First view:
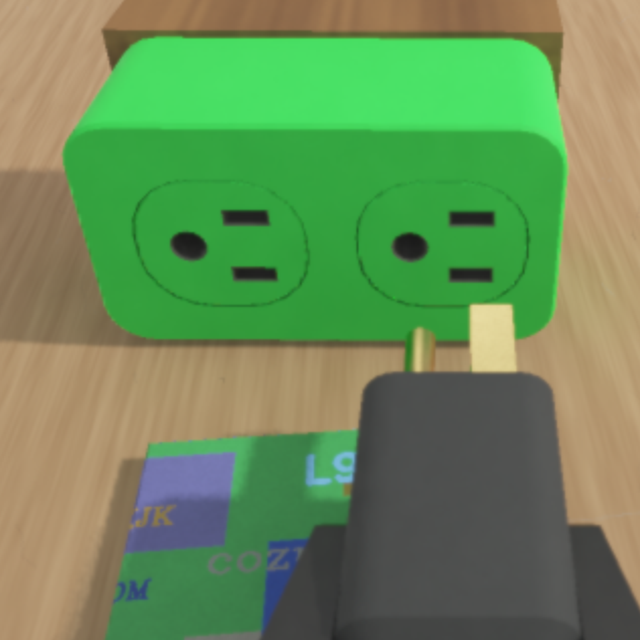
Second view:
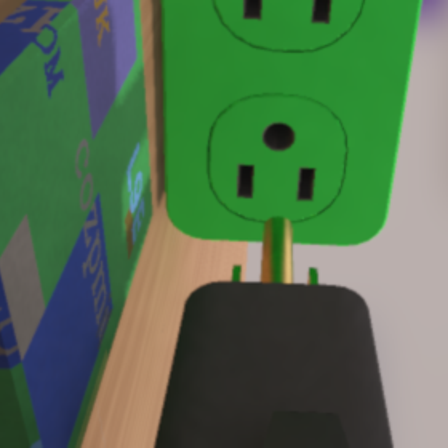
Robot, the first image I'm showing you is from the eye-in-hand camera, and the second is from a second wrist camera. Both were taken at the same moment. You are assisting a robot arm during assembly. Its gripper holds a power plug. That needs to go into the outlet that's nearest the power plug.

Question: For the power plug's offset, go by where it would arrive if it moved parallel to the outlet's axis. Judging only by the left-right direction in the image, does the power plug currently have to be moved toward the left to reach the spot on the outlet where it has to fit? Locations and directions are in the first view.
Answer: Yes
